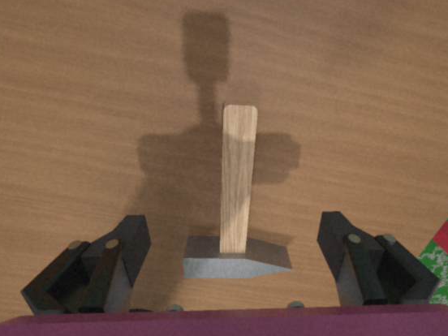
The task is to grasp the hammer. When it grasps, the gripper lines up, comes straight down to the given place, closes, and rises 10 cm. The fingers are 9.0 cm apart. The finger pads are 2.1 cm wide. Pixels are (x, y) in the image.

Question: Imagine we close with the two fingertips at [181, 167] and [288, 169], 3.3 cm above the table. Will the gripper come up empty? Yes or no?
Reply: Yes
